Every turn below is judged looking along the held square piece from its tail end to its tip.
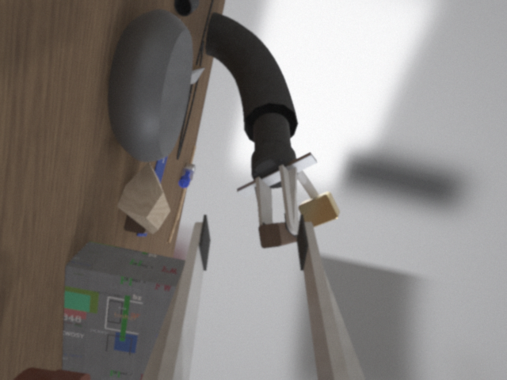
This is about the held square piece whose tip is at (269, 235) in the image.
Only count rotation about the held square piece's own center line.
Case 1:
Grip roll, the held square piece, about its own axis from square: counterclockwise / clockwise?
Counterclockwise
